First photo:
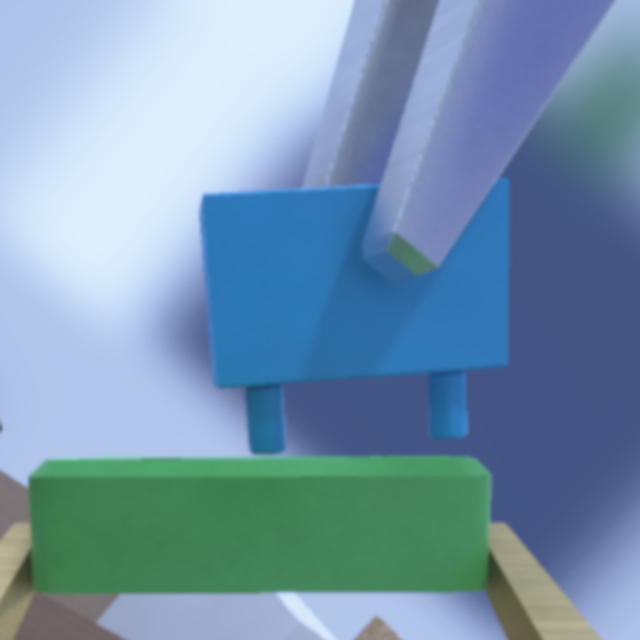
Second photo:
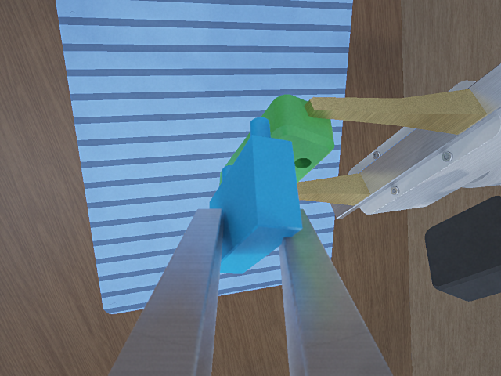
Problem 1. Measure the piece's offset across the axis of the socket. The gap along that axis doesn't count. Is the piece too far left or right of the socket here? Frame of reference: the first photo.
right
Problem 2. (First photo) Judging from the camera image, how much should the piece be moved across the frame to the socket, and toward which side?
12.3 mm toward the left
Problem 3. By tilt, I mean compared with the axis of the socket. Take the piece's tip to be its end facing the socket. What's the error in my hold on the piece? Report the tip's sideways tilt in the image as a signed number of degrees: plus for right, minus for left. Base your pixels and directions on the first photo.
3.3°
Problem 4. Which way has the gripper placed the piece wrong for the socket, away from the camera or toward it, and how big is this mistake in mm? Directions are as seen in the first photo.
Away from the camera, 24.2 mm.
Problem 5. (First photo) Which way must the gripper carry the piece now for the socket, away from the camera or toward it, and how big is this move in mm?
Toward the camera, 24.2 mm.
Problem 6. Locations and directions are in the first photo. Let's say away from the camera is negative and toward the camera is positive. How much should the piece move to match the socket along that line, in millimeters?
+24.2 mm
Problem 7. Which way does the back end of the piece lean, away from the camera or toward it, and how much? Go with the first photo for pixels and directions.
Toward the camera, 6.2 degrees.
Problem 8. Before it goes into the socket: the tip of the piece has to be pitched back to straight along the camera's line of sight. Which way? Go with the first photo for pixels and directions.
Toward the lens
